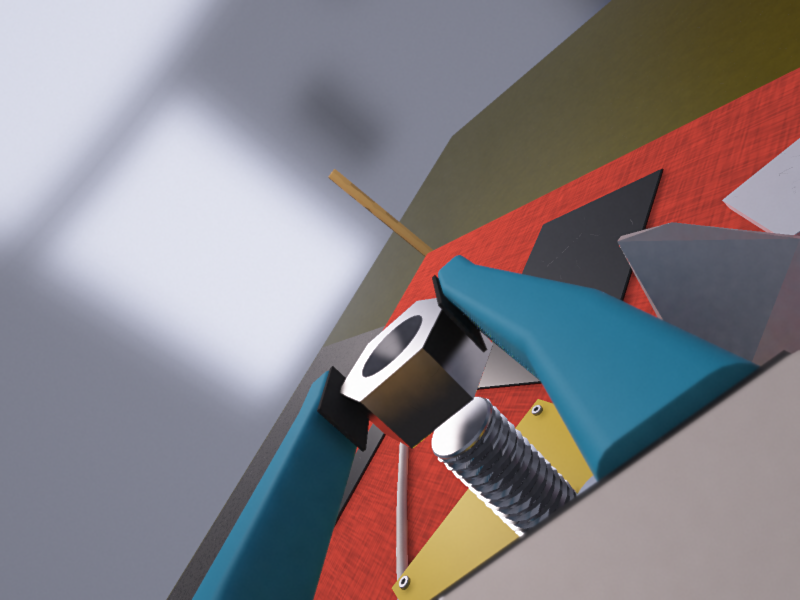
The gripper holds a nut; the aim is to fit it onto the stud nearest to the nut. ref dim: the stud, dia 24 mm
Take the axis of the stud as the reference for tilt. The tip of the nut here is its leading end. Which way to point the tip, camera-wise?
Away from the camera.
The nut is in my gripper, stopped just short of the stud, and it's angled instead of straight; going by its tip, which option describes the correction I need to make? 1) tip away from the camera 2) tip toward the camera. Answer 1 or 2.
1
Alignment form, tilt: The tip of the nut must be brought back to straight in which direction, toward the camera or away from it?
The tip must be brought back 1.8° away from the camera.
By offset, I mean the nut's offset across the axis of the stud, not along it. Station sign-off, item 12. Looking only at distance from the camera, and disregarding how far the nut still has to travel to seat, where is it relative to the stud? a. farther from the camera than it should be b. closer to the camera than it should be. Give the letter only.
a
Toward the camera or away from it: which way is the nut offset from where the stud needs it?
Away
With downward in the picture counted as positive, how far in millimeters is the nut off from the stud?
-2.8 mm
